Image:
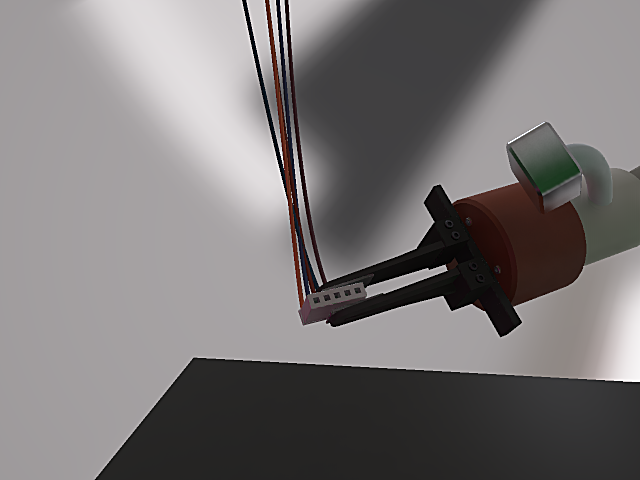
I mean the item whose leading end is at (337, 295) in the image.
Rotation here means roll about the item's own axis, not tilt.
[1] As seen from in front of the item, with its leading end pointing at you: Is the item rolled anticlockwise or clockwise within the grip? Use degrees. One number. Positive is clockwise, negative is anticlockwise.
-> 5

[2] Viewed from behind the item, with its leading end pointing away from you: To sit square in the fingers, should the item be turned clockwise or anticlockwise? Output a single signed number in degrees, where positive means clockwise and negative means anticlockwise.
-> 5
